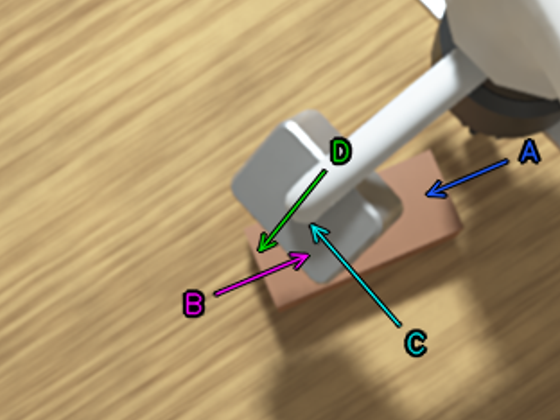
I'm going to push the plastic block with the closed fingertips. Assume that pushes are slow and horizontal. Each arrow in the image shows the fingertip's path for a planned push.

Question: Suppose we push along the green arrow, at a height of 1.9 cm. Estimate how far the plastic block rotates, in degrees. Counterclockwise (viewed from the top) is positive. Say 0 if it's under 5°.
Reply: 14
